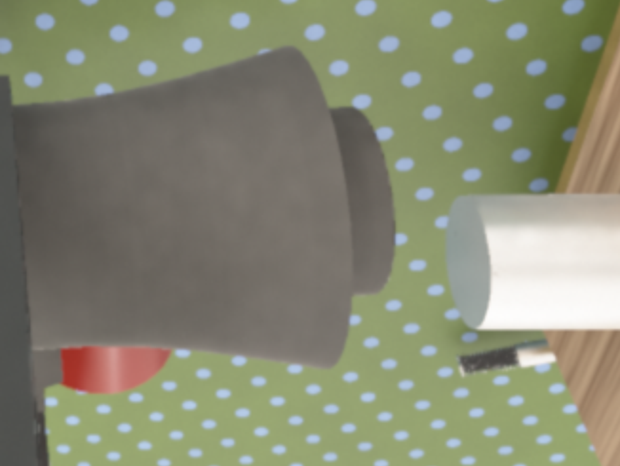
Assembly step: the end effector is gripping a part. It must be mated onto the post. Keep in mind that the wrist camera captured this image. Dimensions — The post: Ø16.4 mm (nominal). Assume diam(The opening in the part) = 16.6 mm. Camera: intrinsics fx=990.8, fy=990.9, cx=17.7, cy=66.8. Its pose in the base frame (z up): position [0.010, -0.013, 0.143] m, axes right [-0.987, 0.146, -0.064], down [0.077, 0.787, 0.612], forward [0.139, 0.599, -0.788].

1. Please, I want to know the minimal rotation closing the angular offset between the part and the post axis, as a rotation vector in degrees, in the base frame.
[0, 6, 0]
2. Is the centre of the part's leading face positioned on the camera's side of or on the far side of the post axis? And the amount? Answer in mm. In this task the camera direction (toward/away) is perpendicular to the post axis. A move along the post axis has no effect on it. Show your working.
Leading end at (361, 199), post at (467, 261)
Gap along the axis ≈ 10.4 mm
Pushed straight on, it lands at (440, 198)
Its miss has a component of 21.3 px away from the camera
Scale that way ≈ 2.53 px/mm
Offset = 21.3 / 2.53 = 8.4 mm
=> 8.4 mm to the far side
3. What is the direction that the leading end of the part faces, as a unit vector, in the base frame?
[-0.99, 0.07, -0.10]
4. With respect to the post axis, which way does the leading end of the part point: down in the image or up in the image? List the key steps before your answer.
Leading end at (361, 199)
30 mm back along its center line: (141, 216)
If it were straight, that would be at (139, 201)
The difference has a component of 14.8 px down in the image
At about 7.34 px/mm, that's 14.8 / 7.34 = 2.0 mm
Its rear end leans asin(2.0 / 30) = 4° that way, so its leading end points up in the image
=> Up
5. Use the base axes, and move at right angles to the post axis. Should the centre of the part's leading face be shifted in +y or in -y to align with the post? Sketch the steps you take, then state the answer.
Move down in the image ≈ 8.1 mm, along [0.04, 0.68, 0.73]
Move away from the camera ≈ -8.4 mm, along [0.05, 0.73, -0.68]
y: 8.1 × 0.68 + -8.4 × 0.73 = -0.6 mm
=> -y
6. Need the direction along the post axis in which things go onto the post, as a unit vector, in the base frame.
[-1.00, 0.07, 0.00]
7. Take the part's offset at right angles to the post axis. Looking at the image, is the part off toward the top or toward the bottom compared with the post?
It's off toward the top of the image.
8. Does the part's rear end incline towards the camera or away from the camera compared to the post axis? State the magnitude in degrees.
4° towards
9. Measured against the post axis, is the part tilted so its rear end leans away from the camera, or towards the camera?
Towards
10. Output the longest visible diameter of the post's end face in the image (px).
134
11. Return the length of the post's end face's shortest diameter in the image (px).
44
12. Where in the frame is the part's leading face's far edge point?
(335, 202)
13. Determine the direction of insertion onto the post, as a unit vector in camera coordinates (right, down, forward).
[0.99, -0.03, -0.10]
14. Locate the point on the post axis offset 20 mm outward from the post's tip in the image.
(303, 262)
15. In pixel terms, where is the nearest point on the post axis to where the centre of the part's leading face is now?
(381, 261)
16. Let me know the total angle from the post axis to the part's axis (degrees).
6
